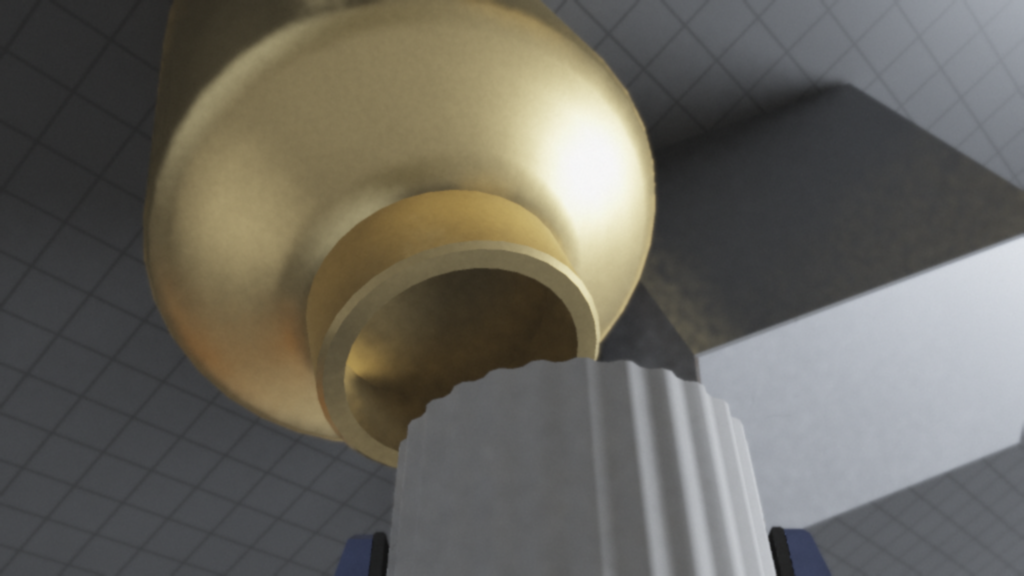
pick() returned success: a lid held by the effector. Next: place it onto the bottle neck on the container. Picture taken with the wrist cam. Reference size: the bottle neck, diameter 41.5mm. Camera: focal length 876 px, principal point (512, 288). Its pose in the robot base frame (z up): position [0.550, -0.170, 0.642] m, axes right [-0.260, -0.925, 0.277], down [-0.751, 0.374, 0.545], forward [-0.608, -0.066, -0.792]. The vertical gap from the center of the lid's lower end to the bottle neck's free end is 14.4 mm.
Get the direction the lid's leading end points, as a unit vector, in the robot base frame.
[0.13, -0.31, -0.94]

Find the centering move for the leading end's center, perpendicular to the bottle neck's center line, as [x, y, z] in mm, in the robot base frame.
[11.0, 8.7, 0.0]

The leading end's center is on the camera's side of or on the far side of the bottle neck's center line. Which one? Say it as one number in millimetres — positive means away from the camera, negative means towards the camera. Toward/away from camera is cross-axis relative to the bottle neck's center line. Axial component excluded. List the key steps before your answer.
Leading end at (571, 465), bottle neck at (465, 369)
Gap along the axis ≈ 14.4 mm
Pushed straight on, it lands at (539, 398)
Its miss has a component of 56.1 px away from the camera
Scale that way ≈ 5.02 px/mm
Offset = 56.1 / 5.02 = 11.2 mm
Answer: 11.2

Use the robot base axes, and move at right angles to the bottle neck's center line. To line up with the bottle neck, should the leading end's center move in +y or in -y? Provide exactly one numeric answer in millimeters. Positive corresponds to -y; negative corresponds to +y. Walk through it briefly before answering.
Move right ≈ -8.4 mm, along [0.02, -1.00, 0.00]
Move away from the camera ≈ -11.2 mm, along [-1.00, -0.02, 0.00]
y: -8.4 × -1.0 + -11.2 × -0.02 = 8.6 mm
Answer: -8.6

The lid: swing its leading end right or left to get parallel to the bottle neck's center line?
left

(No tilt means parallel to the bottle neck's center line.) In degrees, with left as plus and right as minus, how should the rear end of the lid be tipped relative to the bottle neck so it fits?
-18°

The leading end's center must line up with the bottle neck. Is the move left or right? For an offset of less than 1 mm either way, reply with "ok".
left

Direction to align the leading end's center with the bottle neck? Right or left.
left

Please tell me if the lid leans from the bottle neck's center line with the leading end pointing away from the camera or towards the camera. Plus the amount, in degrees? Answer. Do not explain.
towards, 7°

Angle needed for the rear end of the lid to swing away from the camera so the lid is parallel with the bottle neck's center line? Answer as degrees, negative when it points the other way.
-7
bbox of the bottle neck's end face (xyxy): [322, 249, 595, 471]
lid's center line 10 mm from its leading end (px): (575, 532)
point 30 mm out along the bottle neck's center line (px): (526, 530)
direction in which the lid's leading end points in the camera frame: [0.00, -0.73, 0.69]
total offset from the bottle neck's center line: 14.0 mm
